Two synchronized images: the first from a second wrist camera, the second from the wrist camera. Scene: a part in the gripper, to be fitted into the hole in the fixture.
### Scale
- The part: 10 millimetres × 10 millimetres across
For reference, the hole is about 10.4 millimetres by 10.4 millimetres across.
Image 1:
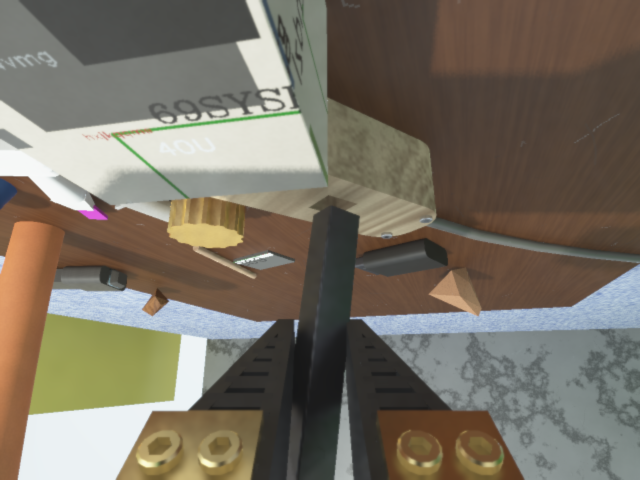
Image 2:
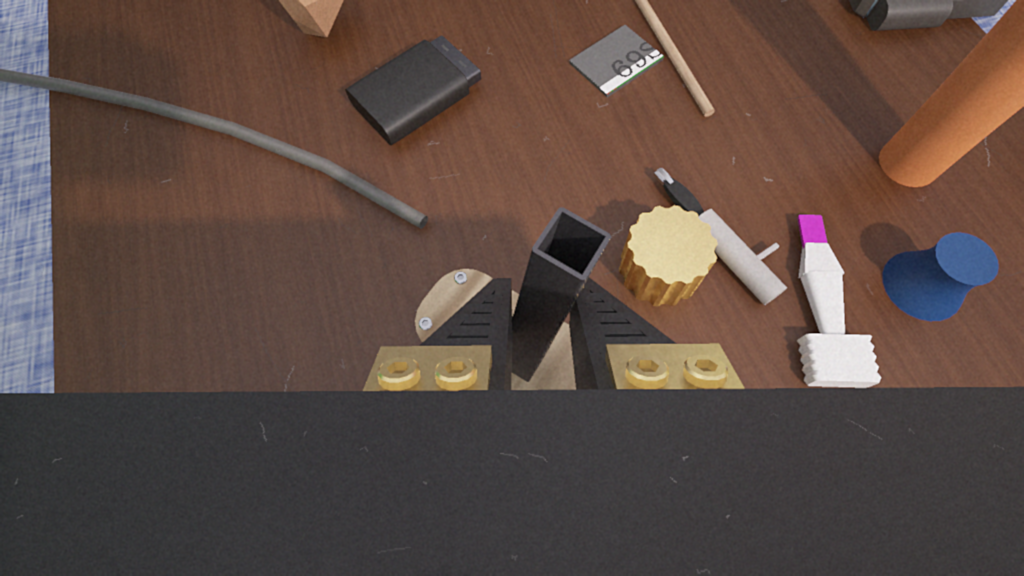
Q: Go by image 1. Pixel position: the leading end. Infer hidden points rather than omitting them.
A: (336, 215)

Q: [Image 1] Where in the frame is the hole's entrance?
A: (332, 205)

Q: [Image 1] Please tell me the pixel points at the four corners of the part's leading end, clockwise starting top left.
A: (312, 215), (331, 204), (361, 216), (340, 225)

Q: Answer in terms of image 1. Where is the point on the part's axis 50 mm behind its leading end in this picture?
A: (313, 405)

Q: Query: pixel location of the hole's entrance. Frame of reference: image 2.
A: (525, 352)

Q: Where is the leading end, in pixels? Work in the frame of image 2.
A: (522, 358)

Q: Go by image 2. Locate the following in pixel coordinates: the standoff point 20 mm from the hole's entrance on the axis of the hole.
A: (524, 330)

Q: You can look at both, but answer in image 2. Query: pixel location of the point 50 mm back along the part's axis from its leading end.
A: (550, 292)

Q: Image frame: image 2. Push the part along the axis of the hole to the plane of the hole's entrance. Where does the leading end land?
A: (522, 363)

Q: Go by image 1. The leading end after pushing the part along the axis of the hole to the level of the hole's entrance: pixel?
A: (336, 201)

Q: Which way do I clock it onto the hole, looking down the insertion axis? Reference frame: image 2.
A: Clockwise

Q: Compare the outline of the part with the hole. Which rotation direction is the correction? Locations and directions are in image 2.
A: Clockwise

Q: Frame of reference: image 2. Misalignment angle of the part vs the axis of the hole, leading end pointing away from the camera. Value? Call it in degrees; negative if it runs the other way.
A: 1

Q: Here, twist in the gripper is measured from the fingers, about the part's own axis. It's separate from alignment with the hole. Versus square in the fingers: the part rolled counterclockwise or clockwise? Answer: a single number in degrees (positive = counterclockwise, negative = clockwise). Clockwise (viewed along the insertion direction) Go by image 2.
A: -31

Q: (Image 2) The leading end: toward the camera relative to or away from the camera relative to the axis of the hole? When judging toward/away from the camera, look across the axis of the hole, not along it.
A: toward

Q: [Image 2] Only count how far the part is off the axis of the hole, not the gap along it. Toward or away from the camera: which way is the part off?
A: Toward the camera
